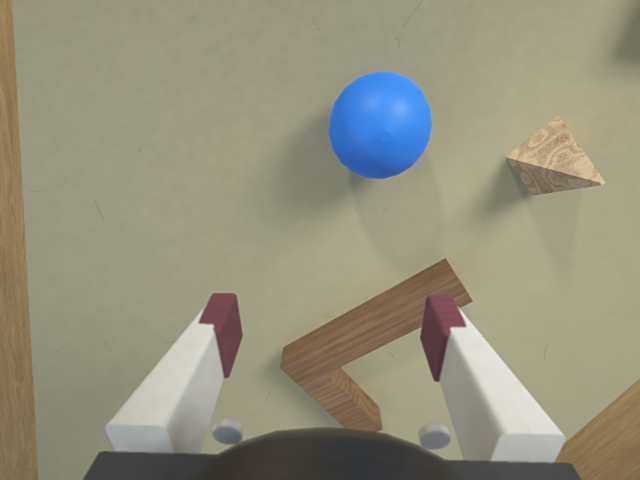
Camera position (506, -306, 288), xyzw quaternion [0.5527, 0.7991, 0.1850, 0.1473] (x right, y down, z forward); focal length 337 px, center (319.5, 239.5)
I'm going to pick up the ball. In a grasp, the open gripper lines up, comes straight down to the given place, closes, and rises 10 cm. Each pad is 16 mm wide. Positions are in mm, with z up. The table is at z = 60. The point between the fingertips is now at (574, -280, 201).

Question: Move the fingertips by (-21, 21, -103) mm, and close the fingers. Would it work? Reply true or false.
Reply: false

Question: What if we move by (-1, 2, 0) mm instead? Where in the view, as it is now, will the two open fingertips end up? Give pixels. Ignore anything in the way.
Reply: (247, 314) and (430, 316)

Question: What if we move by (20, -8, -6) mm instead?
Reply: (211, 337) and (374, 340)
